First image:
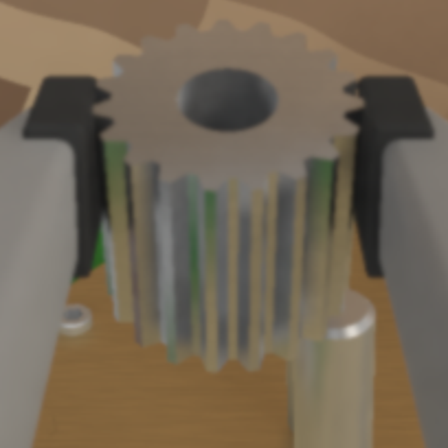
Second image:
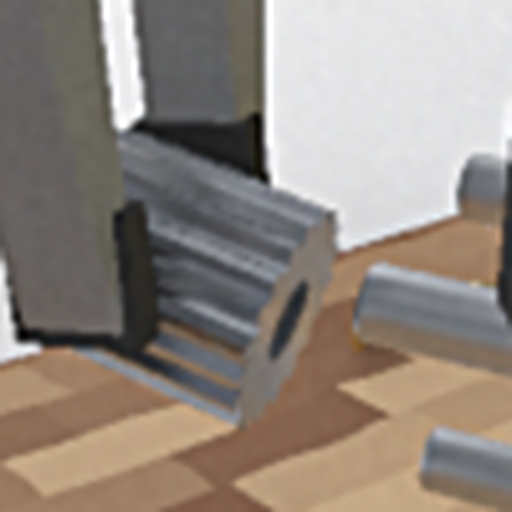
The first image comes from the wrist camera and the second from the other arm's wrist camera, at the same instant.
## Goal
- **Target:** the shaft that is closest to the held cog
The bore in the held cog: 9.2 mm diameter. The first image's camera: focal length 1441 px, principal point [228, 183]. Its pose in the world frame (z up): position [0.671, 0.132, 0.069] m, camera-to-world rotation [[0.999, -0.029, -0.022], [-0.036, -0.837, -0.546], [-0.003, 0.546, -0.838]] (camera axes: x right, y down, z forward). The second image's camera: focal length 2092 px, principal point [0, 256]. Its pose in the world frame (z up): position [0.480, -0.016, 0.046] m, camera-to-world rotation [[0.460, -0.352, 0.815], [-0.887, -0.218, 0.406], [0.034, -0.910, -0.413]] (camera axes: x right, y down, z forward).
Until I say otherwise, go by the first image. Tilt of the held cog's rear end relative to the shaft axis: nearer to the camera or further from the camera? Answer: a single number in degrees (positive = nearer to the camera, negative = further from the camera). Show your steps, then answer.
Leading end at [227, 279]
20 mm back along its center line: [227, 131]
If it were straight, that would be at [220, 110]
The difference has a component of 18.1 px nearer to the camera
At about 5.45 px/mm, that's 18.1 / 5.45 = 3.3 mm
Its rear end leans asin(3.3 / 20) = 9° that way, so its leading end points further from the camera
=> +9
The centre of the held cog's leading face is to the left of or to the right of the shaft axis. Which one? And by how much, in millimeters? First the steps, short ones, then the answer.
Leading end at [227, 279], shaft at [334, 307]
Gap along the axis ≈ 4.7 mm
Pushed straight on, it lands at [229, 315]
Its miss has a component of 104.6 px to the left
Scale that way ≈ 9.65 px/mm
Offset = 104.6 / 9.65 = 10.8 mm
=> 10.8 mm left
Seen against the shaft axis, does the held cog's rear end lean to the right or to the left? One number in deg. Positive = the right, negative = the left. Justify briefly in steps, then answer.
Leading end at [227, 279]
20 mm back along its center line: [227, 131]
If it were straight, that would be at [220, 110]
The difference has a component of 8.3 px to the right
At about 10.72 px/mm, that's 8.3 / 10.72 = 0.8 mm
Its rear end leans asin(0.8 / 20) = 2° that way, so its leading end points to the left
=> +2
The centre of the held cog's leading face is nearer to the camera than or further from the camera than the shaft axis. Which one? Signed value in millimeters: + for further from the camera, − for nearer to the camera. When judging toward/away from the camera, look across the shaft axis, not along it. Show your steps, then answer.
The first image: leading end at [227, 279], shaft at [334, 307]
The second image: leading end at [288, 321], shaft at [364, 300]
Let g be the gap along the axis, d the offset away from the first image's camera, and s the offset to the right in the first image
s ≈ -10.8 mm
In the first image it looks 2.7 mm out along the axis: 0.79 g + 0.62 d + 0.03 s = 2.7
In the second image it looks 3.8 mm across the axis (down is positive): 0.89 d - 0.45 s = 3.8
Solving: g = 4.8 mm, d = -1.2 mm
=> -1.2
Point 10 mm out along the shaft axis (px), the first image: [334, 228]
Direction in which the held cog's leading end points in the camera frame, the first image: [0.00, 0.73, 0.68]
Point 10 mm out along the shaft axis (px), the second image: [276, 280]
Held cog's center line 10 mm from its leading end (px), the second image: [202, 283]
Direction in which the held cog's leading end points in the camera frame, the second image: [0.85, 0.38, -0.36]
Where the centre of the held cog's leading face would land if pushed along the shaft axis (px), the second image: [331, 331]
